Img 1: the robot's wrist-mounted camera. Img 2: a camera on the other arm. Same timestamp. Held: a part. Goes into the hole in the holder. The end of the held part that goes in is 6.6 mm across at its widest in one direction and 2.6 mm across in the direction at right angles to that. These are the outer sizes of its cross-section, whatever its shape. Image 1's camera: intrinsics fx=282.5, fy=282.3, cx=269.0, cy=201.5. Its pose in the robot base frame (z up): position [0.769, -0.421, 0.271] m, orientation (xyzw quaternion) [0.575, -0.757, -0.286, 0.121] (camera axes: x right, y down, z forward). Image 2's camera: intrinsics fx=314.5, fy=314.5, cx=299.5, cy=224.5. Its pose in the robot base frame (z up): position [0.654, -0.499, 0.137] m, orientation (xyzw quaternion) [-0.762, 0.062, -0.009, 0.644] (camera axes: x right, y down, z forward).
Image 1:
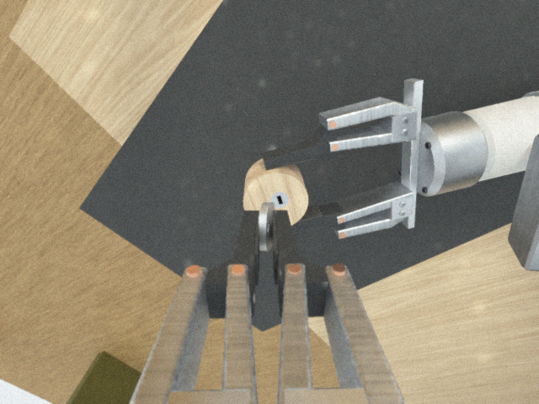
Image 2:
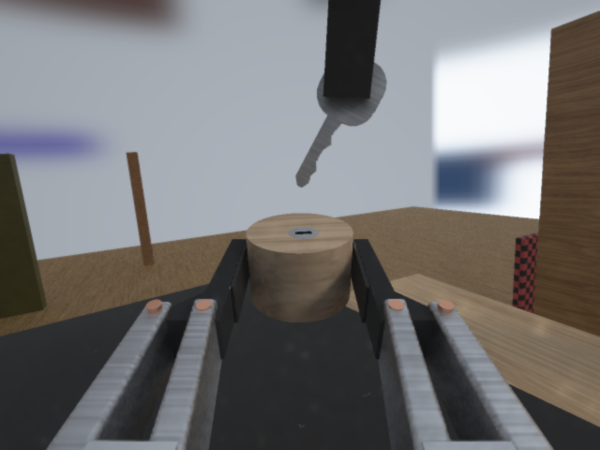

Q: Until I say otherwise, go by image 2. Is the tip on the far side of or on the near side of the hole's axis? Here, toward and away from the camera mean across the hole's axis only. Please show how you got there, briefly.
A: Image 2: tip at (299, 186), hole at (303, 232)
Image 1: tip at (280, 217), hole at (279, 199)
Let g be the gap along the axis, d the offset away from image 2's camera, and s the offset to the right in image 2
s ≈ -1.4 mm
In image 2 it looks 18.7 mm out along the axis: 0.93 g + 0.38 d = 18.7
In image 1 it looks -1.2 mm across the axis (right is positive): -1.0 d - 0.07 s = -1.2
Solving: g = 19.6 mm, d = 1.3 mm
So: far side

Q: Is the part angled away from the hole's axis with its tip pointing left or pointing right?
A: left

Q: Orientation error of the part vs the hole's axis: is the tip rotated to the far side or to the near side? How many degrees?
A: near side, 8 deg
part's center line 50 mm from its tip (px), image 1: (263, 228)
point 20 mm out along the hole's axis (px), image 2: (303, 186)
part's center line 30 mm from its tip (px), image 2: (336, 117)
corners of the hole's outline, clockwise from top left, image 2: (294, 232), (311, 231), (312, 233), (295, 234)
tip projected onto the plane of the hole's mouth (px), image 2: (300, 231)
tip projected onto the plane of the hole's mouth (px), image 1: (278, 202)
